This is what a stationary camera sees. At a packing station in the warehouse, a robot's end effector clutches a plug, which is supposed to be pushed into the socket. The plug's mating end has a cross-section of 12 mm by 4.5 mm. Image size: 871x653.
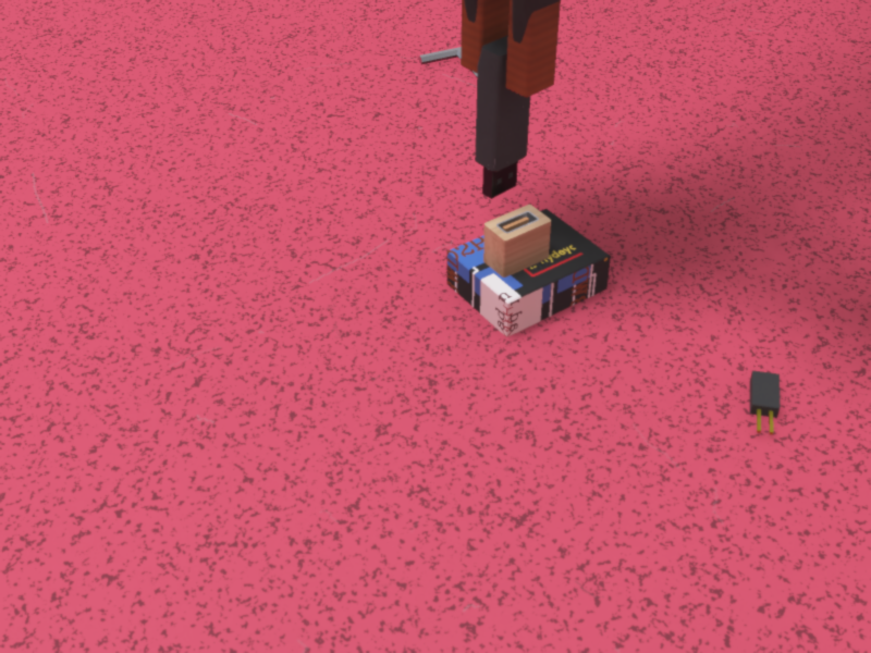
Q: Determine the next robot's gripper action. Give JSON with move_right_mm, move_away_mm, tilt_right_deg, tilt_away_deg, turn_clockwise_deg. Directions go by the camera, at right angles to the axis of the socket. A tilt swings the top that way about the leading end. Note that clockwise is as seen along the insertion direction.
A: {"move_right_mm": 6.3, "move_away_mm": -16.0, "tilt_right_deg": -1, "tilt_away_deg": -1, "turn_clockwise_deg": 8}
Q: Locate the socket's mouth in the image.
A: [517, 222]
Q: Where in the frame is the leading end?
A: [499, 190]
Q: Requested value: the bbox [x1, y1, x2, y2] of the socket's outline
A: [497, 211, 537, 232]
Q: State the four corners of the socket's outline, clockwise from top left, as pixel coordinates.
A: [497, 225], [528, 211], [537, 219], [506, 232]
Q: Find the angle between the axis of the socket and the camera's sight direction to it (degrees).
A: 55°
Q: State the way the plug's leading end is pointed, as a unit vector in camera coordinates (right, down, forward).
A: [0.00, 0.77, 0.64]
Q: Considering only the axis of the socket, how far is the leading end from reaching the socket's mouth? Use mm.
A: 1.3 mm
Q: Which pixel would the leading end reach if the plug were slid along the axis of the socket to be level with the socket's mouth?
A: [499, 193]
